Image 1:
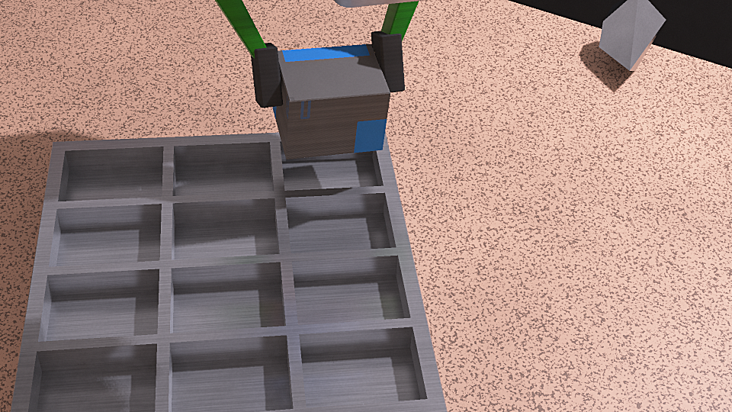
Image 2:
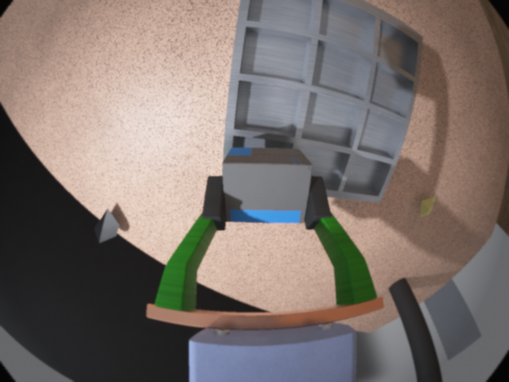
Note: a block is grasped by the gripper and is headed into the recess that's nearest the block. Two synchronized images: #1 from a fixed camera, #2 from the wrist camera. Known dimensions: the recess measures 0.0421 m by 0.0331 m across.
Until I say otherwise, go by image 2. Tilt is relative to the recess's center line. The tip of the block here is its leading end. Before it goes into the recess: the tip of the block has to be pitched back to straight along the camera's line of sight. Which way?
Toward the lens

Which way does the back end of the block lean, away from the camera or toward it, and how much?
Toward the camera, 5 degrees.

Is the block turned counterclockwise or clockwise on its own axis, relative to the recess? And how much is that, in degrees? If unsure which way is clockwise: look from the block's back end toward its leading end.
7° counterclockwise

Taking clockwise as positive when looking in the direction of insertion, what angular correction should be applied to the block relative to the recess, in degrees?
7°
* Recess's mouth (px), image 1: (330, 163)
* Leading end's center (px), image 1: (326, 129)
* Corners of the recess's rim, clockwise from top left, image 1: (279, 141), (373, 137), (383, 185), (284, 190)
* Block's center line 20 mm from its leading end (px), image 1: (329, 93)
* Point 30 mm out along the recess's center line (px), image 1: (332, 107)
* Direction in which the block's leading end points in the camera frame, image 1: [-0.09, 0.69, 0.72]
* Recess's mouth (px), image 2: (260, 161)
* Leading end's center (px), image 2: (264, 172)
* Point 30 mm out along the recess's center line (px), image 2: (262, 180)
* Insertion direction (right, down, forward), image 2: [0.01, -0.50, 0.86]
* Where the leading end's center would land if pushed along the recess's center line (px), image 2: (263, 161)
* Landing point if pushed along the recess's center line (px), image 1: (325, 163)

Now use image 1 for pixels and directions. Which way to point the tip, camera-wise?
Toward the camera.

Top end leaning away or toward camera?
toward
